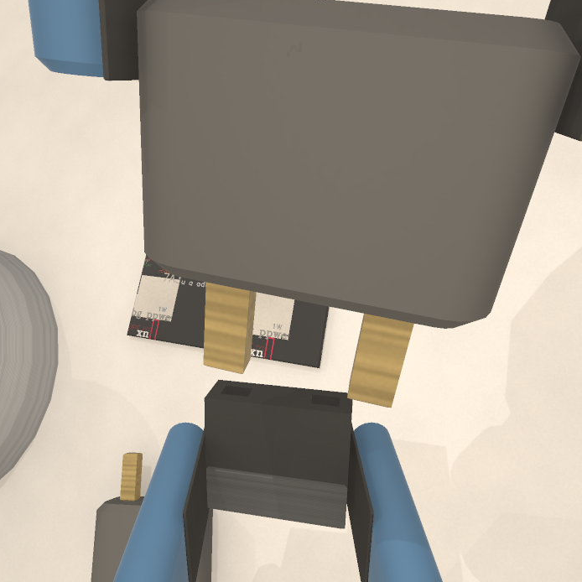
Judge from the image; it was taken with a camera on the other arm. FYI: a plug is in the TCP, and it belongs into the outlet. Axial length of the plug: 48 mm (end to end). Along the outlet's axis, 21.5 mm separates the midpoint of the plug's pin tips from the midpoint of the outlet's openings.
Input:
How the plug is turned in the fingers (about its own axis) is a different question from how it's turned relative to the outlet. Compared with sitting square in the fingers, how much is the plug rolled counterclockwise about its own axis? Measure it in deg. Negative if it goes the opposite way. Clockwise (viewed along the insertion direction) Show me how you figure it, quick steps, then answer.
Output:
Across its tip, its midline runs from (207,360) to (390,401)
Square in the fingers, that would run from (207,360) to (390,401)
So it's rolled about 0°
So: 0
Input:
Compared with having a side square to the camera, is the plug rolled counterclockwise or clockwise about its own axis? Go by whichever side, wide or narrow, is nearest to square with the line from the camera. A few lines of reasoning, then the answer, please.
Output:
Across its tip, its midline runs from (207,360) to (390,401)
Square to the camera, that would run from (205,365) to (390,395)
So it's rolled about 6° clockwise
So: clockwise
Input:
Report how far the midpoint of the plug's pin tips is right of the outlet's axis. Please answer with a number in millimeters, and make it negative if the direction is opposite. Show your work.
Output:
Tip at (296,380), outlet at (280,395)
Gap along the axis ≈ 21.5 mm
Pushed straight in, it lands at (292,504)
Its miss has a component of 14.5 px right
Scale that way ≈ 4.93 px/mm
Offset = 14.5 / 4.93 = 2.9 mm
So: 2.9
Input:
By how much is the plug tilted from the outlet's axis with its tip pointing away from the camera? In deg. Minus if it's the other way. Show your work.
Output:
If it were straight, the plug would be seen about 66° from end-on
It's seen about 52° from end-on
Its back end leans 66 - 52 = 14° toward the camera, so its tip points away from the camera
So: 14
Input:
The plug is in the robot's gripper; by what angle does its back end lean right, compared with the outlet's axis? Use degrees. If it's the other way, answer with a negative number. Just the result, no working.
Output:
5
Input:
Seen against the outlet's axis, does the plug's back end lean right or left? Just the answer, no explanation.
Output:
right
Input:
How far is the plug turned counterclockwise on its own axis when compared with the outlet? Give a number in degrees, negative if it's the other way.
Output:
-1
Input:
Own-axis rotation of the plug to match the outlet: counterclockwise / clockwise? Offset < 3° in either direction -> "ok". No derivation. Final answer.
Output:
ok
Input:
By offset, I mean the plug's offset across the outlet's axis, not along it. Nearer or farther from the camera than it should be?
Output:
nearer
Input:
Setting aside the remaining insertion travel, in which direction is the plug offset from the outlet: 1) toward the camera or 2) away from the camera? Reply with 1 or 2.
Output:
1
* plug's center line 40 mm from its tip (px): (337,96)
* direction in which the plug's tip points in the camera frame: [-0.10, 0.90, 0.43]
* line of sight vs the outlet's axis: 64°
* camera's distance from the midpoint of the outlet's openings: 11.3 cm
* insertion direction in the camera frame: [-0.02, 0.98, 0.21]
